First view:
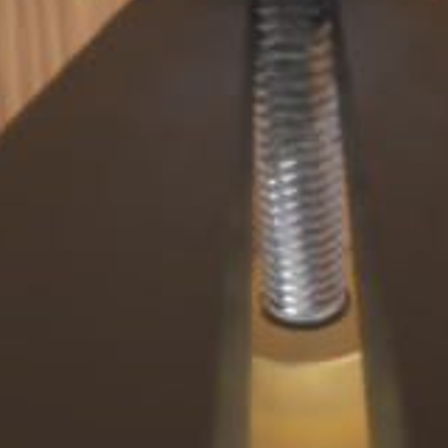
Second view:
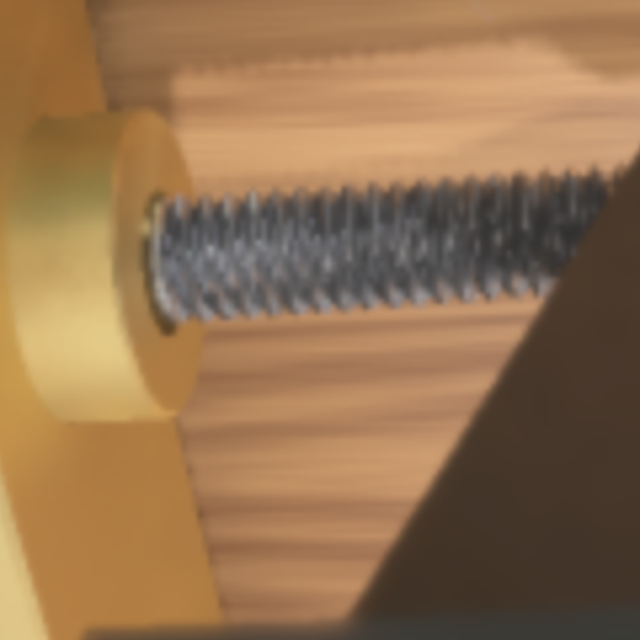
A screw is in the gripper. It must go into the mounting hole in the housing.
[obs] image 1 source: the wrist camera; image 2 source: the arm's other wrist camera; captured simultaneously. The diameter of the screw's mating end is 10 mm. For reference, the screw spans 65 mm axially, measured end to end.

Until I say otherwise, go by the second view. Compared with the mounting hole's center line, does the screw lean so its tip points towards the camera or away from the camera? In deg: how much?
0°

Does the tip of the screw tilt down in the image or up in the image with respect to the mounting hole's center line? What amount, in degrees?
0°

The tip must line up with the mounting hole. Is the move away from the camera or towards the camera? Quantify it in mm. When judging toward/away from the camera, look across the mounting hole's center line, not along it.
towards, 0.4 mm
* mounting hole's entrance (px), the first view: (304, 302)
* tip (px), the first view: (304, 298)
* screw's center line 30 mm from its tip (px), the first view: (296, 88)
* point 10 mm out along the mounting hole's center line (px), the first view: (302, 237)
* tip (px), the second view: (166, 260)
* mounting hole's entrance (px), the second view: (163, 263)
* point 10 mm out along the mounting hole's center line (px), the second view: (290, 254)
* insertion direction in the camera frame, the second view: [-0.99, 0.09, 0.05]
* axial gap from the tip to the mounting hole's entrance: 0.2 mm
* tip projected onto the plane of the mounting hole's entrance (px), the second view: (164, 260)
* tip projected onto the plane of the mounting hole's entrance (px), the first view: (304, 299)
